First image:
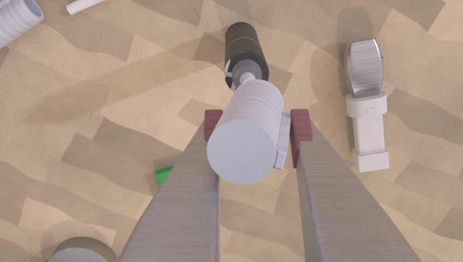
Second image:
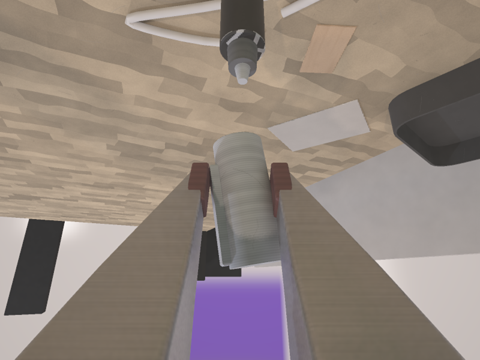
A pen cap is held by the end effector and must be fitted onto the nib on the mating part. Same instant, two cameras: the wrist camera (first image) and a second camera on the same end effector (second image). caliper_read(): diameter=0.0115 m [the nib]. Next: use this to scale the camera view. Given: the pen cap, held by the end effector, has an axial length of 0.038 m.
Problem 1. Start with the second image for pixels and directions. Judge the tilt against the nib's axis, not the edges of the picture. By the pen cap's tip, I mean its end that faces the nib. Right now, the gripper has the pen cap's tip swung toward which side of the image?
Left
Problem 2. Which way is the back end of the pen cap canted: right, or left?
It's canted right.
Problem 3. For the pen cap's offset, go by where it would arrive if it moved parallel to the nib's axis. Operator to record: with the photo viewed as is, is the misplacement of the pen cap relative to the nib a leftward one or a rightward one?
Leftward
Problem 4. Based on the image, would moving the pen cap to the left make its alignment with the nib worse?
Yes
